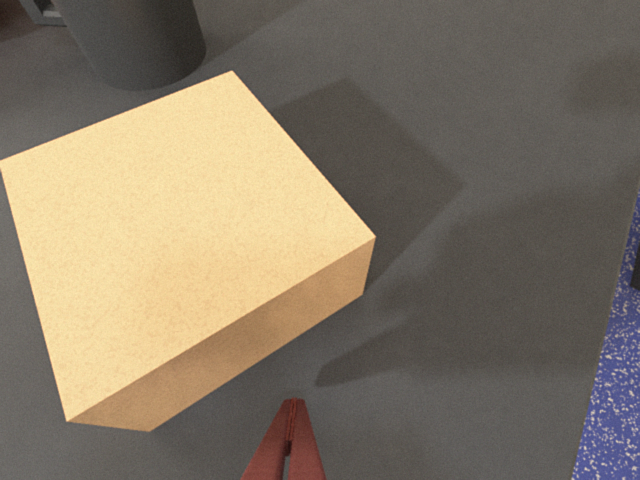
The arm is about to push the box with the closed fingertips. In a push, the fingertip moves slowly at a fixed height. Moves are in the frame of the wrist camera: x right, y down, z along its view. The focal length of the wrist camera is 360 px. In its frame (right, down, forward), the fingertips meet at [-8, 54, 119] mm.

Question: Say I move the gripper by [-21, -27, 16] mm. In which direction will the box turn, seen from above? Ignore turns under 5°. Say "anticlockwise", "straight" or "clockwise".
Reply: straight

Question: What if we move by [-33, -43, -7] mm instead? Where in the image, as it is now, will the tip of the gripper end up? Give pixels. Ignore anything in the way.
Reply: [188, 275]
